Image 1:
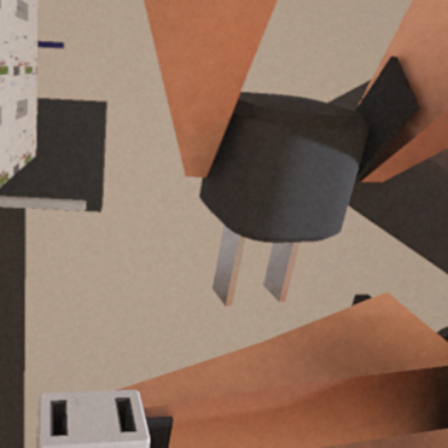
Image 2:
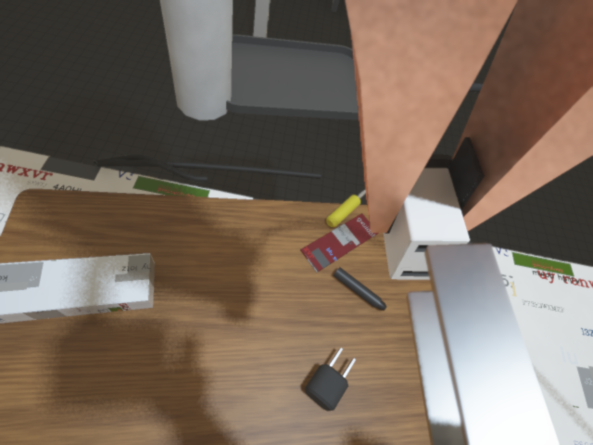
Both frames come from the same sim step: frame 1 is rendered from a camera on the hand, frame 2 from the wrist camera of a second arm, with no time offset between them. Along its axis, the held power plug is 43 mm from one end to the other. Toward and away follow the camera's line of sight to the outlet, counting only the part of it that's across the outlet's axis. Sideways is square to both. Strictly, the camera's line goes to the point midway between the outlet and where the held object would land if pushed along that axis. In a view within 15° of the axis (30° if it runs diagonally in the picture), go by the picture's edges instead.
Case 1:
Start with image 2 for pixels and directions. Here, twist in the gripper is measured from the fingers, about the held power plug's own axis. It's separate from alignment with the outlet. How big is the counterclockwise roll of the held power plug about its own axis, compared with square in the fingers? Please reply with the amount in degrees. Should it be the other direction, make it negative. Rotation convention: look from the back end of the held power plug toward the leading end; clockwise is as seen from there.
16
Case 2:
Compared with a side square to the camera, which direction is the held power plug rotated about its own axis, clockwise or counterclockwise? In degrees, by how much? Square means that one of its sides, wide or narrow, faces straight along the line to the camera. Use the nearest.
18° clockwise
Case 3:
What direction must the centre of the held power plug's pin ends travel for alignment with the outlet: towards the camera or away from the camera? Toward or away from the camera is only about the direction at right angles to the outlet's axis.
away
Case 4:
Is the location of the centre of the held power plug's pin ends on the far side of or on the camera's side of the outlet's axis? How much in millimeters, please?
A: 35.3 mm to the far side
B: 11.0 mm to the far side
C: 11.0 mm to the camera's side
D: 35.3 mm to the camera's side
D
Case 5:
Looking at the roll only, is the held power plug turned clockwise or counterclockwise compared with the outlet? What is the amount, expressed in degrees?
6° counterclockwise
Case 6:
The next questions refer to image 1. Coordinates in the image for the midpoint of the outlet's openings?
[92, 415]
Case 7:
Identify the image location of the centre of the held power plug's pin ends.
[247, 296]
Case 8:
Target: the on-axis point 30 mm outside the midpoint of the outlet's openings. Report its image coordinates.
[107, 278]
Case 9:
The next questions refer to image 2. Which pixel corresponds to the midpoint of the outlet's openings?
[425, 262]
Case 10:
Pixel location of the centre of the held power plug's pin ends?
[441, 271]
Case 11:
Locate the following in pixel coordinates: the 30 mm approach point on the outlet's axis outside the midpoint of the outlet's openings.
[457, 410]
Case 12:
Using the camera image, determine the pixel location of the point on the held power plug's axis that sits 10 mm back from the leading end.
[462, 359]
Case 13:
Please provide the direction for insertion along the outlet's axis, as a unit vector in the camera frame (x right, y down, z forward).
[0.01, -0.84, 0.55]
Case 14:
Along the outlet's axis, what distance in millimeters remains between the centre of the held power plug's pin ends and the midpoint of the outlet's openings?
18.1 mm
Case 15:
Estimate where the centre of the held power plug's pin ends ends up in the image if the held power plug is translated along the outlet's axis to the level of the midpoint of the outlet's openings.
[415, 160]
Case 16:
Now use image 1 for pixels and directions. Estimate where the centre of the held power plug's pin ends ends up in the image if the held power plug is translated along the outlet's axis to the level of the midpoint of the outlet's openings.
[233, 364]
